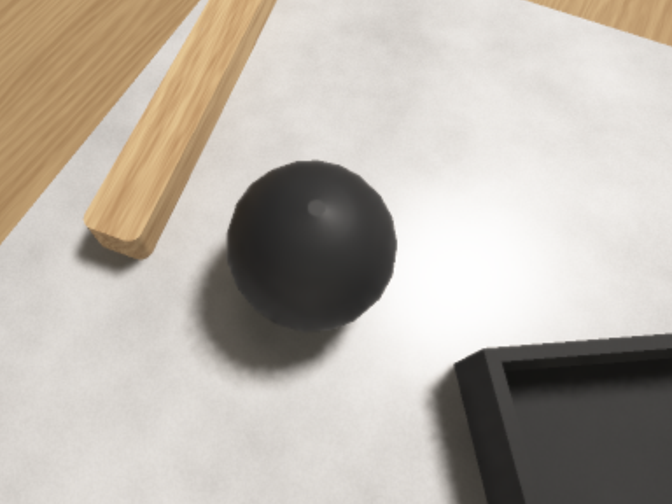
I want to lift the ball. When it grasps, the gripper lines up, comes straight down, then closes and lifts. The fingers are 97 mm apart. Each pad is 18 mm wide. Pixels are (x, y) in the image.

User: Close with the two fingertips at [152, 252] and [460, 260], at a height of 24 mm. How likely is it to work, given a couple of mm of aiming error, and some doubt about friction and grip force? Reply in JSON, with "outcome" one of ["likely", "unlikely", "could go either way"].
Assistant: {"outcome": "likely"}
